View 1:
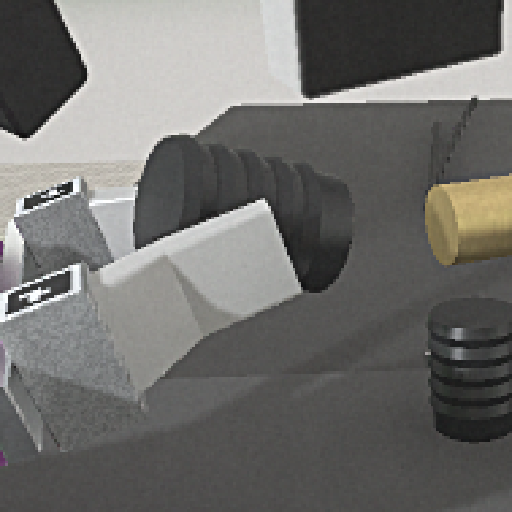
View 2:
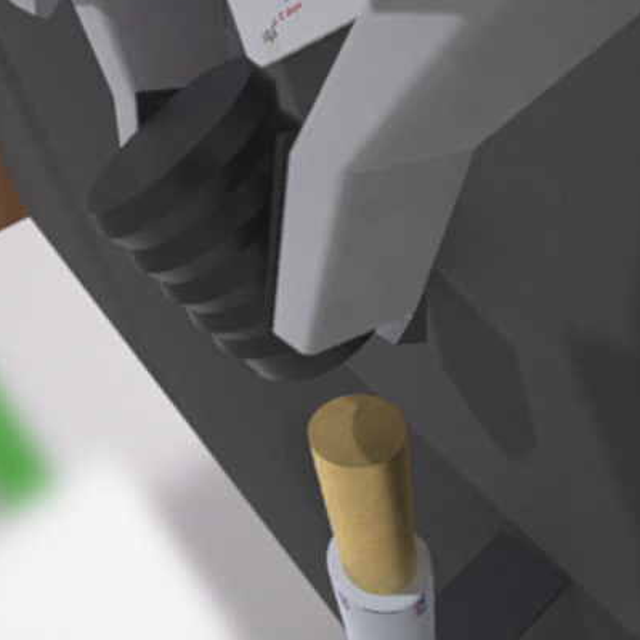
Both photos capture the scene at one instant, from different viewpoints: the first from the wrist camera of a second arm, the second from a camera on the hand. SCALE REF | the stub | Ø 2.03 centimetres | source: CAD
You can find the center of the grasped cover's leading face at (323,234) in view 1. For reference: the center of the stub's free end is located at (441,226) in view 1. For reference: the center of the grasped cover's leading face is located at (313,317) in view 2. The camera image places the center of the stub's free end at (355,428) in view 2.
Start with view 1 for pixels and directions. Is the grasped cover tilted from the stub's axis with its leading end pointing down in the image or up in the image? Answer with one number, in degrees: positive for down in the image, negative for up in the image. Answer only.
+16.7
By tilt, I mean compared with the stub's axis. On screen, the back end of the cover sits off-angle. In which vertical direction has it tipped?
Up
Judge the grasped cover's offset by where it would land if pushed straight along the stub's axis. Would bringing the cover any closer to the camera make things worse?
Yes
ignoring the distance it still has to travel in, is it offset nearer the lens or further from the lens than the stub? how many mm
nearer the lens, 3.3 mm
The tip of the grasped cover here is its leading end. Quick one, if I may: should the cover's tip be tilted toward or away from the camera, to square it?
Toward
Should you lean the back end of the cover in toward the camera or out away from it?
away
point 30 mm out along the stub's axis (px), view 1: (326,243)
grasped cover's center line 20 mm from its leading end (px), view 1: (245,219)
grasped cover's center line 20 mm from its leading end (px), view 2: (249,239)
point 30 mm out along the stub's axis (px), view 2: (336,318)
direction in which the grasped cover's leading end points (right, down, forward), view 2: [0.61, 0.57, 0.55]
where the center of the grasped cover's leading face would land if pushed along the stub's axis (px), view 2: (336,431)
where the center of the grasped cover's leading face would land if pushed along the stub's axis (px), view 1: (445,216)
